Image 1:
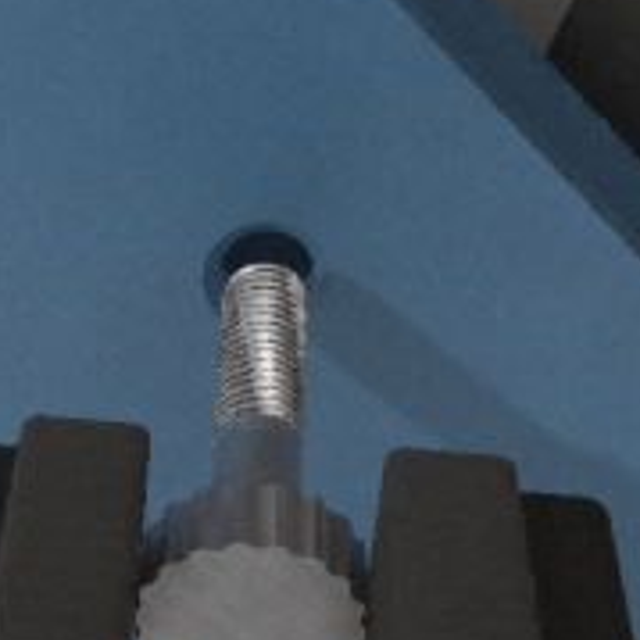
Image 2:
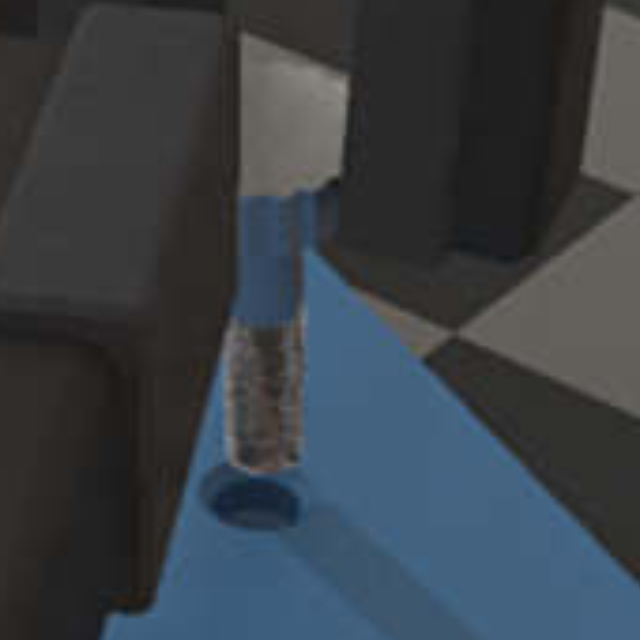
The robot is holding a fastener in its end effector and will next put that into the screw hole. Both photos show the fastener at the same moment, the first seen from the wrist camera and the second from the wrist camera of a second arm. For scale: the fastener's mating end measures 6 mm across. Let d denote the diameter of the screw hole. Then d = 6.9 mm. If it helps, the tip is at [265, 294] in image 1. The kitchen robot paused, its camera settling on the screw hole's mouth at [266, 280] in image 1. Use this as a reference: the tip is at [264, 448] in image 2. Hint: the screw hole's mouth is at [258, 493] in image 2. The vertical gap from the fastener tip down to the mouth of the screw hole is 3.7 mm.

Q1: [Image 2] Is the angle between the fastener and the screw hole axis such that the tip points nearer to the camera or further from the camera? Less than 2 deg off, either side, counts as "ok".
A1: Further

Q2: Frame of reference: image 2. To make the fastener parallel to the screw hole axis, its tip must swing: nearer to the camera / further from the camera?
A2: Nearer

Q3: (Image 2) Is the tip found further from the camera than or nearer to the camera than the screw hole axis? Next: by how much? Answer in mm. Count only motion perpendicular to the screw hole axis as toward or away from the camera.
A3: Further, 0.8 mm

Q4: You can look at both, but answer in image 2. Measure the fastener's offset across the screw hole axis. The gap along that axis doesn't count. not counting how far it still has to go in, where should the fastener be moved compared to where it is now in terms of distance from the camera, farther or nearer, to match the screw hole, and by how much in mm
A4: nearer, 0.8 mm
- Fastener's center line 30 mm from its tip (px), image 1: [250, 601]
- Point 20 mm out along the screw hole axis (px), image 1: [258, 421]
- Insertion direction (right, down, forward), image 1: [0.11, -0.54, 0.83]
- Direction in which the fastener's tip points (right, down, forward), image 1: [0.10, -0.70, 0.71]
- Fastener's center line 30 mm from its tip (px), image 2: [264, 150]
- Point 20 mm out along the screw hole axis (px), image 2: [273, 272]
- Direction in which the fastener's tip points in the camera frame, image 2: [-0.04, 0.75, 0.66]
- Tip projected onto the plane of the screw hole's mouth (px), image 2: [261, 487]
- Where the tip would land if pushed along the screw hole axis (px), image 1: [267, 270]
